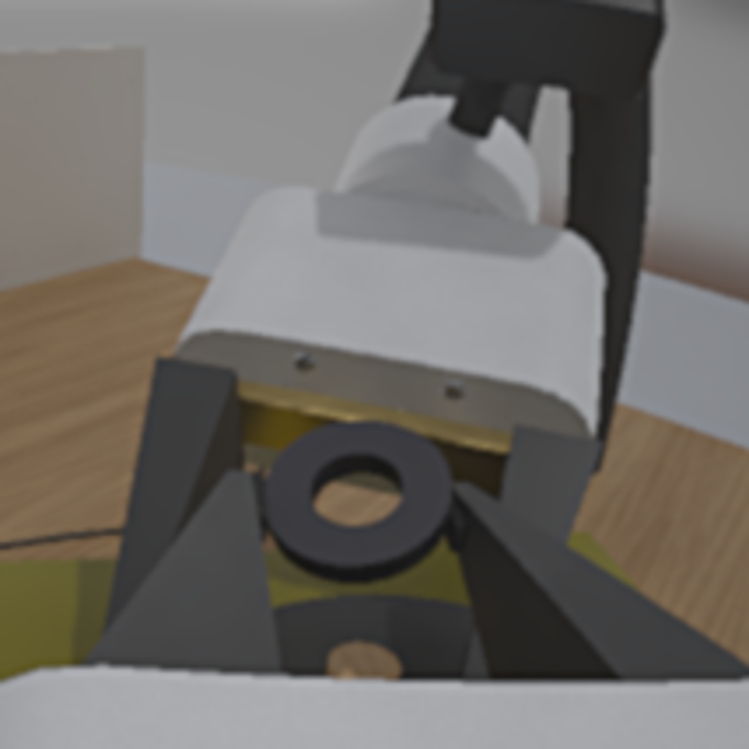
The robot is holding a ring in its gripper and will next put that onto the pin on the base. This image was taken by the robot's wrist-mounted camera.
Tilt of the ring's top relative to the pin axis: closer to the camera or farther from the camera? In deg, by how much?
Closer, 22°

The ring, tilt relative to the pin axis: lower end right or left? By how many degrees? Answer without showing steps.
Right, 9°

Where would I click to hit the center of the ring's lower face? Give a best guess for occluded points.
(359, 508)

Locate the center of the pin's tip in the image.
(364, 665)

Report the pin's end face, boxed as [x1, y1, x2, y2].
[328, 643, 400, 689]

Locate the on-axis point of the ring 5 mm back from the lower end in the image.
(356, 490)

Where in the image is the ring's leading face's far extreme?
(364, 441)

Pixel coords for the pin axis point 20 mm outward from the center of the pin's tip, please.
(381, 580)

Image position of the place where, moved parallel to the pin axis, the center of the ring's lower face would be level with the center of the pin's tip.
(333, 660)
